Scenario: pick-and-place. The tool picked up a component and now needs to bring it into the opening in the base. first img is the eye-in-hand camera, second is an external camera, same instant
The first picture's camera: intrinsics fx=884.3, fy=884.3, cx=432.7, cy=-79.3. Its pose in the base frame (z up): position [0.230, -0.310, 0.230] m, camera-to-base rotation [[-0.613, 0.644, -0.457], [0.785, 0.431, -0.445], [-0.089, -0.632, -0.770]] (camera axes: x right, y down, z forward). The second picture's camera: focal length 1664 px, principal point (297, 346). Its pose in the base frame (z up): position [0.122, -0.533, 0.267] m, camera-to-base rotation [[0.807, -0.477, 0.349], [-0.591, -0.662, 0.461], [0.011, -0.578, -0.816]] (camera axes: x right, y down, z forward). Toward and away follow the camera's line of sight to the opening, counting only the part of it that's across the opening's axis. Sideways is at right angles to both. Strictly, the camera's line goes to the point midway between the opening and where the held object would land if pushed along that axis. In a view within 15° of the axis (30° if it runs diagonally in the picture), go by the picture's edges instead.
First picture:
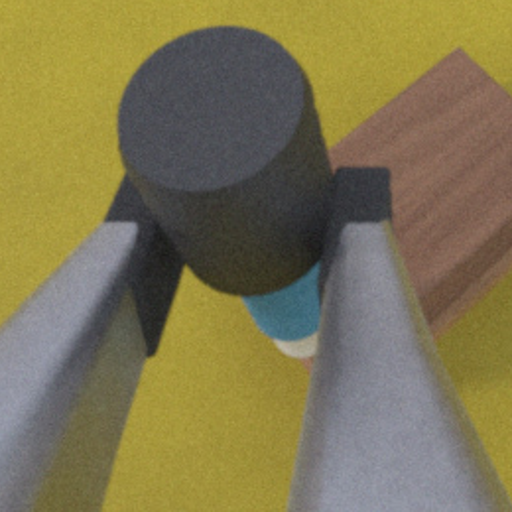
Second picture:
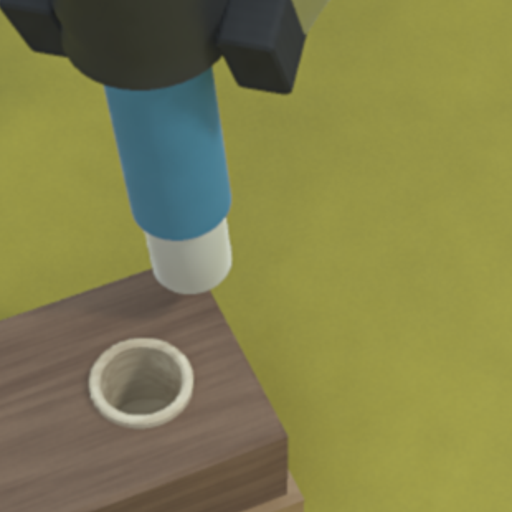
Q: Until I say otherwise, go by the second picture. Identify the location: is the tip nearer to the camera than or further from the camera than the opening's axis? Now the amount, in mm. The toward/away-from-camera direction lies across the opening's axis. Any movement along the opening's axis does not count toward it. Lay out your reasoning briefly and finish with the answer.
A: The second picture: tip at (192, 263), opening at (141, 379)
The first picture: tip at (304, 322), opening at (332, 237)
Let g be the gap along the axis, d the offset away from the second picture's camera, and s the offset to the right in the second picture
s ≈ 10.7 mm
In the second picture it looks 19.0 mm out along the axis: 0.57 g + 0.82 d - 0.03 s = 19.0
In the first picture it looks -12.1 mm out along the axis: 0.39 g - 0.92 d + 0.11 s = -12.1
Solving: g = 8.2 mm, d = 17.9 mm
Final answer: further, 17.9 mm
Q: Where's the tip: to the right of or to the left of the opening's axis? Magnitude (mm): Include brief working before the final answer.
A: Tip at (192, 263), opening at (141, 379)
Gap along the axis ≈ 8.1 mm
Pushed straight in, it lands at (194, 291)
Its miss has a component of 60.8 px to the right
Scale that way ≈ 5.69 px/mm
Offset = 60.8 / 5.69 = 10.7 mm
Final answer: right, 10.7 mm
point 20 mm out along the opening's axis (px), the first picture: (316, 203)
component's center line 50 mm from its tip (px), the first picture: (265, 230)
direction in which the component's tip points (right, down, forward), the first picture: [0.02, 0.65, 0.76]
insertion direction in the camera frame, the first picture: [0.09, 0.63, 0.77]
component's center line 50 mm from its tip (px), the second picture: (155, 60)
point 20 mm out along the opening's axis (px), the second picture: (133, 310)
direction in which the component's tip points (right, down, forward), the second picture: [0.06, 0.57, 0.82]
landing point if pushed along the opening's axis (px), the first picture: (312, 332)
